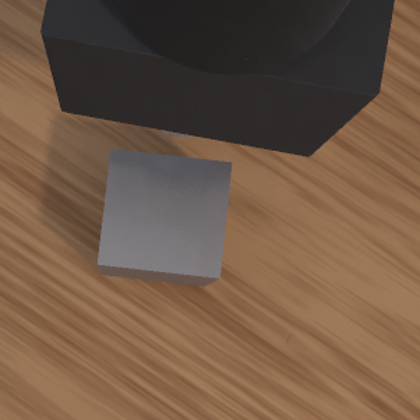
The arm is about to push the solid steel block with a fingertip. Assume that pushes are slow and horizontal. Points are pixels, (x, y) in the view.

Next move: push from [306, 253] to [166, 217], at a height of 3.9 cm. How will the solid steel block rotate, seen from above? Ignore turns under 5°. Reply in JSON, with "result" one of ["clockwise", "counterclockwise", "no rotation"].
{"result": "no rotation"}
